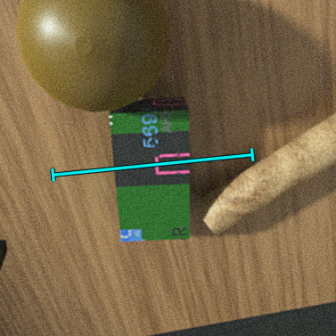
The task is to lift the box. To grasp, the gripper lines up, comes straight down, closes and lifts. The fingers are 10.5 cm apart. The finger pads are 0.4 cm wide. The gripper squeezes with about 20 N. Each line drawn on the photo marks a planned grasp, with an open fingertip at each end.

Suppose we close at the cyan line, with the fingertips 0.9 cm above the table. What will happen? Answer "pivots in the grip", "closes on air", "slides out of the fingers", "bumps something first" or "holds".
holds
